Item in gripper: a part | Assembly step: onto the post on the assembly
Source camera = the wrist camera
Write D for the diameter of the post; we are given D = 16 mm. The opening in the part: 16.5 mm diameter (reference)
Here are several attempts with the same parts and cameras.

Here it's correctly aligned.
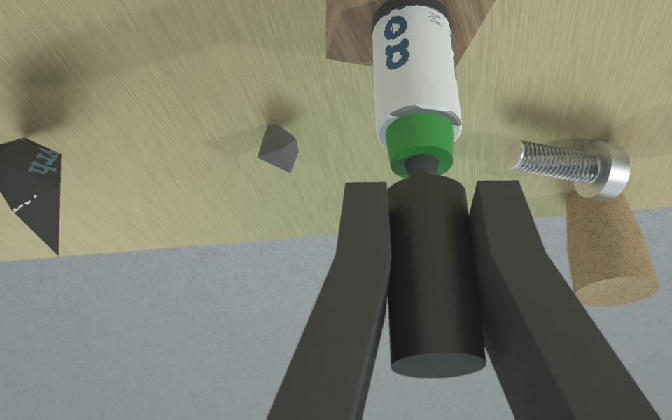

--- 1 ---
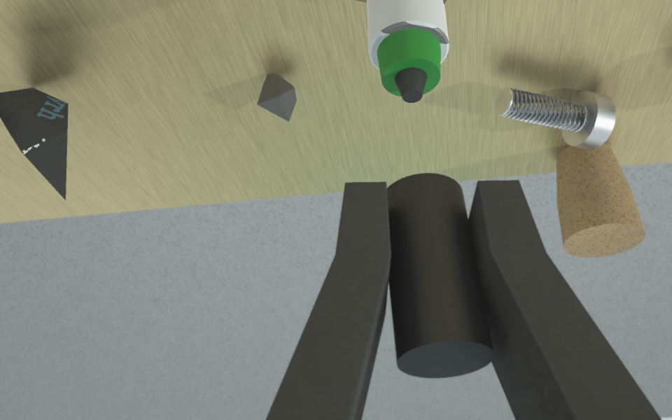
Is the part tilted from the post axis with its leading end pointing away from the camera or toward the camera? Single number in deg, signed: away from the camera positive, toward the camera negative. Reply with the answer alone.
6

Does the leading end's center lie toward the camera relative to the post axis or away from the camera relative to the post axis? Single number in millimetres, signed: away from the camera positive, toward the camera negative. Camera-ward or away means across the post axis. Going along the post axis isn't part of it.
3
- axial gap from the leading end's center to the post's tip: 26 mm

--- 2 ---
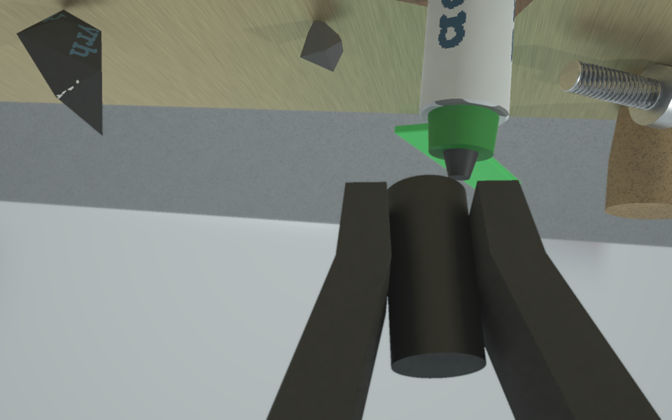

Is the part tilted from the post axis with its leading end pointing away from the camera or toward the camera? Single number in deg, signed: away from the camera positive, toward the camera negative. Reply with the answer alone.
18
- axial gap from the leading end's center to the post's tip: 5 mm

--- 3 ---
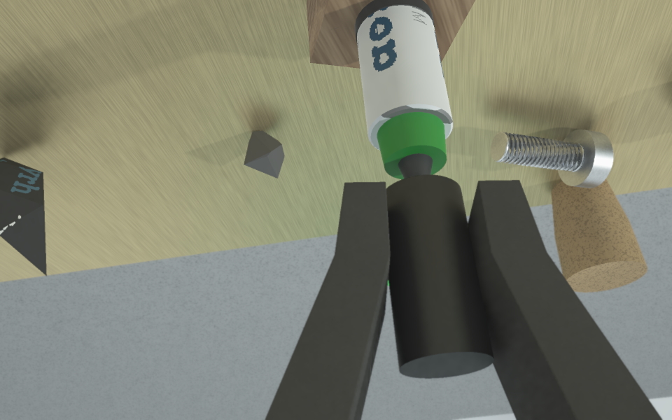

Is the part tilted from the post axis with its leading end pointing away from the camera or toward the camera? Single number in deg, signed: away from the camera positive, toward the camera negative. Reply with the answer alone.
0
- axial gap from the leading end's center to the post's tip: 3 mm

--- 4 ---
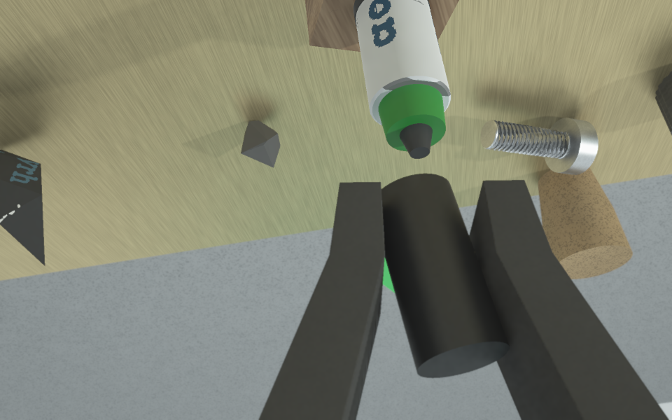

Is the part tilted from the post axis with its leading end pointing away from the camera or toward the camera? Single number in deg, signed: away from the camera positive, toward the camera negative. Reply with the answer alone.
0

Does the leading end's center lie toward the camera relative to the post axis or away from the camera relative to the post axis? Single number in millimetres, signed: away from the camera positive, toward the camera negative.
-2
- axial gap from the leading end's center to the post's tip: 12 mm

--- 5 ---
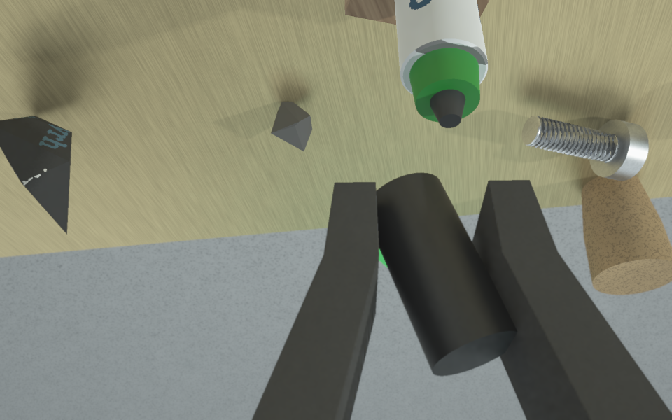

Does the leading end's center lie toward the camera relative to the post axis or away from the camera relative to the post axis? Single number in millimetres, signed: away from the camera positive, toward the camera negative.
9
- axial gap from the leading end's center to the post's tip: 13 mm

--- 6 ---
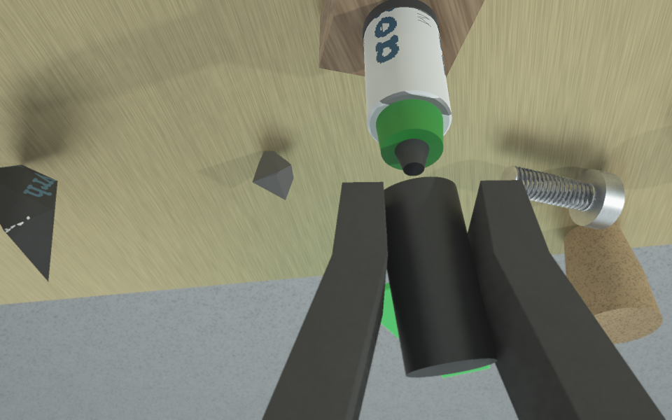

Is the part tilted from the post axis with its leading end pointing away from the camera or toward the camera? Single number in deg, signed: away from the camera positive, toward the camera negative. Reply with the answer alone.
-15

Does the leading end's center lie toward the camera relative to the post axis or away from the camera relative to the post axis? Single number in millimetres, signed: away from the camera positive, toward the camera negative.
2
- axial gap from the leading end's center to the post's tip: 6 mm

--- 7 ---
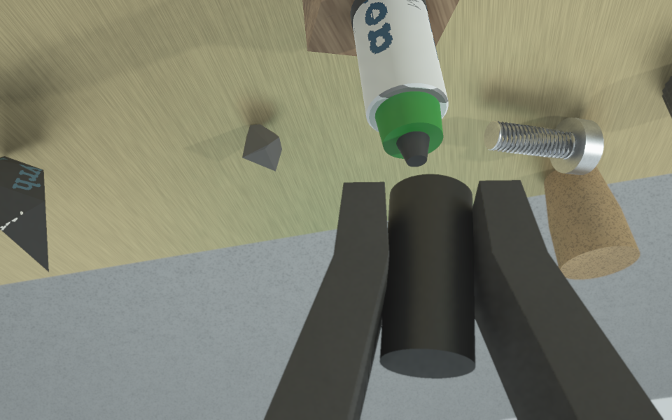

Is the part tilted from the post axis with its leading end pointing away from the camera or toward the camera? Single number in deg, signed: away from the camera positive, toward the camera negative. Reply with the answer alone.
3

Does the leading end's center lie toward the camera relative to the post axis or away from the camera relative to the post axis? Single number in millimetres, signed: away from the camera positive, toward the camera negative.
-1
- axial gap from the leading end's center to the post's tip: 10 mm
